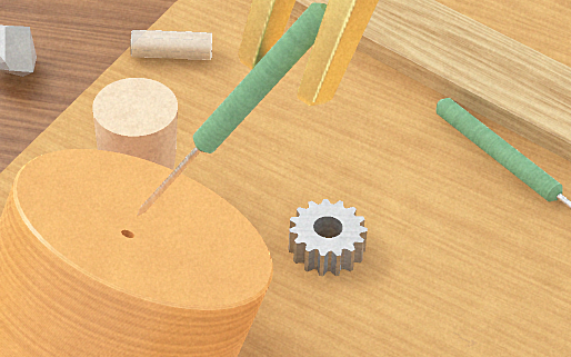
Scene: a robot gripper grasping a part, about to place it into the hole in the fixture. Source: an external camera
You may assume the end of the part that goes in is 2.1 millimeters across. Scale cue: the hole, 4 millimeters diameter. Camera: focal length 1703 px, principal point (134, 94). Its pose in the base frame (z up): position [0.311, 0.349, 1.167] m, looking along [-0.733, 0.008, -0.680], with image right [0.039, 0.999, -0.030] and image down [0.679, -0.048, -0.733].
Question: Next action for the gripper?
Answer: Tilt the part's back end 15.9° to the left and 12.3° further from the camera, pivoting on its tip. Then slide it straight in.

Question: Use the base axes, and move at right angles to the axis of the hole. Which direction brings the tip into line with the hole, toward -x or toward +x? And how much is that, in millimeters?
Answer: -x, 0.4 mm

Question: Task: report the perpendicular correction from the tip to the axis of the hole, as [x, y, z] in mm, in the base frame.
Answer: [-0.4, -0.4, 0.0]

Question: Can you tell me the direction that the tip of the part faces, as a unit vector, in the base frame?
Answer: [-0.03, -0.55, -0.83]

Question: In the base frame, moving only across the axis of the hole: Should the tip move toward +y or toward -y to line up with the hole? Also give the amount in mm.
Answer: -y, 0.4 mm
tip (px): (136, 216)
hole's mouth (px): (127, 233)
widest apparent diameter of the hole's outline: 14 px
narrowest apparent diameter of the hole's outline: 7 px
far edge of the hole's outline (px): (129, 230)
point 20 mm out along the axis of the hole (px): (151, 175)
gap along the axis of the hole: 6.5 mm
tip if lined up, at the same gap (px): (135, 215)
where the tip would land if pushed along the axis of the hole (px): (129, 235)
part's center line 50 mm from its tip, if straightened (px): (198, 64)
